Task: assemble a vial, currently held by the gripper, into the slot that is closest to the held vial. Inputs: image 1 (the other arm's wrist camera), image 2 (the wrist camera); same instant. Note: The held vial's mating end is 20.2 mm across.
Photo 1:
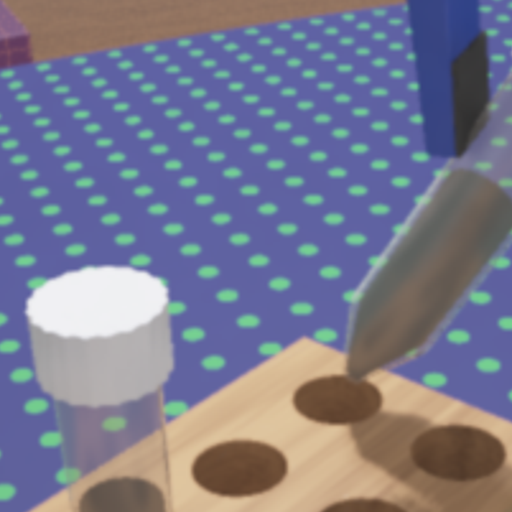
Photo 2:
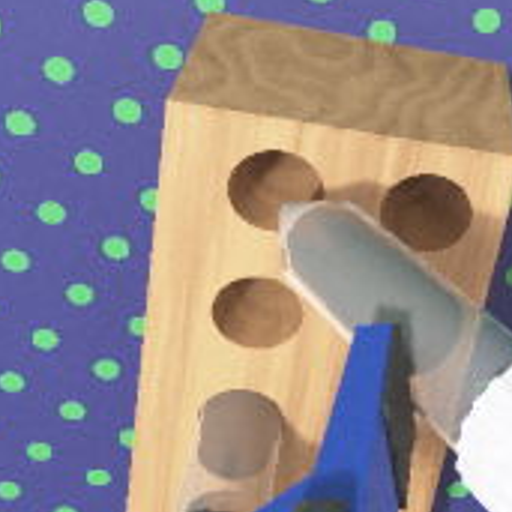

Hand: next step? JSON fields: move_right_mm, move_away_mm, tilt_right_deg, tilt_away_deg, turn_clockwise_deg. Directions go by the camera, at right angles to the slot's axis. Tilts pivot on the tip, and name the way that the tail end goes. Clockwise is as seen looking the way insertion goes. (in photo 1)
{"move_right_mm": -3.3, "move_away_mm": 2.2, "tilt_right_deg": -29, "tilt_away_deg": 11, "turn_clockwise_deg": 0}
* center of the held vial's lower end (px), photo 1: (351, 374)
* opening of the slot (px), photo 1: (337, 399)
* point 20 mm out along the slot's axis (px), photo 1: (336, 324)
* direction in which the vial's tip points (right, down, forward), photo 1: [-0.44, 0.65, 0.62]
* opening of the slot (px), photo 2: (276, 191)
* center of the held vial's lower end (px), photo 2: (290, 212)
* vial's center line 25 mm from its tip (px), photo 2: (343, 260)
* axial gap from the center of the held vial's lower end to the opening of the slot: 8.2 mm
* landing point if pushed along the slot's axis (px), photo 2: (294, 193)
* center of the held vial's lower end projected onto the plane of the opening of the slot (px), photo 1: (352, 404)

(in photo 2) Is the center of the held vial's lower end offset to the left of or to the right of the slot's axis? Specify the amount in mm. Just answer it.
4.0 mm right

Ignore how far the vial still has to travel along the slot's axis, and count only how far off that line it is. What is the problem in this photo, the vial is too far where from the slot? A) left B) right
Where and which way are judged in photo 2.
B
